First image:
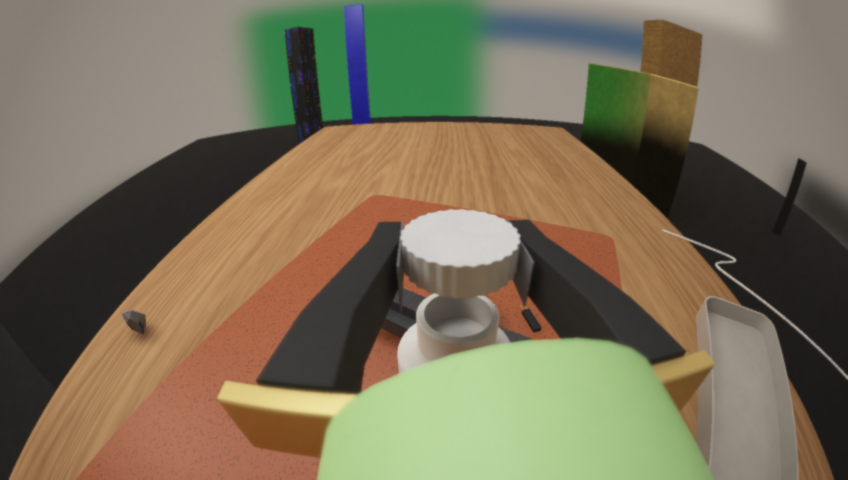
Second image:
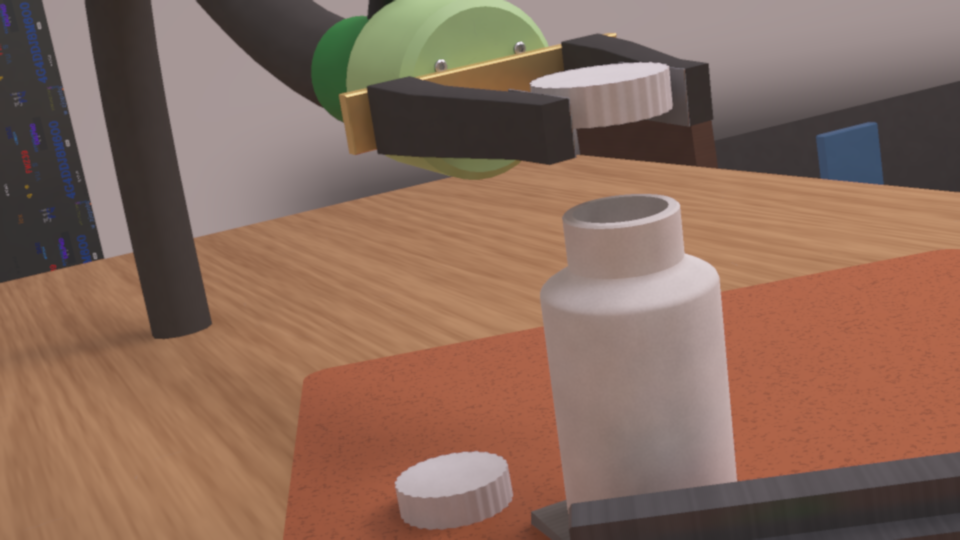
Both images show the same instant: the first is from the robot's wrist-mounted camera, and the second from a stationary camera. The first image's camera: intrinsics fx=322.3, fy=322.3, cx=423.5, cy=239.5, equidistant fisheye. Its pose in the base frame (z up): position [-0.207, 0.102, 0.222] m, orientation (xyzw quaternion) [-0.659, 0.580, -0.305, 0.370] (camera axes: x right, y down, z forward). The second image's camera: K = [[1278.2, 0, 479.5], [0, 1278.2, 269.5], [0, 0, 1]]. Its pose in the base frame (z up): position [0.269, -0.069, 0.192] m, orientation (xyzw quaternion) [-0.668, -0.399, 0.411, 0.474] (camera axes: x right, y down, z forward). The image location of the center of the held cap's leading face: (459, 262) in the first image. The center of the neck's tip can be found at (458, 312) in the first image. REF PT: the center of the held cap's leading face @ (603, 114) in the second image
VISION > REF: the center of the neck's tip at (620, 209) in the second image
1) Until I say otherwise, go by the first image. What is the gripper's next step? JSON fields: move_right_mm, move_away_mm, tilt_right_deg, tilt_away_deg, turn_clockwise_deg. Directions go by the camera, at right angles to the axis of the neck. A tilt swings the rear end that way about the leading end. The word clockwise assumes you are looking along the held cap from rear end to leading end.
{"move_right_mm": 0.5, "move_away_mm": 5.6, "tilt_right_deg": 1, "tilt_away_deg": 1, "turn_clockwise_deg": 0}
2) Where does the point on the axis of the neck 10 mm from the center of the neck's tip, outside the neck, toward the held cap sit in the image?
(459, 295)
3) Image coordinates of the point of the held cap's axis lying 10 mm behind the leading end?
(460, 240)
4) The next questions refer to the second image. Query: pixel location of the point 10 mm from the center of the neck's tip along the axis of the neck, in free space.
(617, 179)
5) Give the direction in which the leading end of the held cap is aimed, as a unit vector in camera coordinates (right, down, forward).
[0.13, 0.95, 0.27]
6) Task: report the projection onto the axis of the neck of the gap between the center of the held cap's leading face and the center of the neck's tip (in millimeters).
30.6 mm
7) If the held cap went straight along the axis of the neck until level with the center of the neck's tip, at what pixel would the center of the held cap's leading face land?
(613, 205)
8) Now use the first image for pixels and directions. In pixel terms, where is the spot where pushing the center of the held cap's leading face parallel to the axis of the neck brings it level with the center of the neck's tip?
(456, 320)
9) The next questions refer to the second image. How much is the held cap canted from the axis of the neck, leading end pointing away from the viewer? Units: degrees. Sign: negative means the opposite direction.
-1
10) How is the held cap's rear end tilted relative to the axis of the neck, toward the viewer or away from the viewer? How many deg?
away, 1°
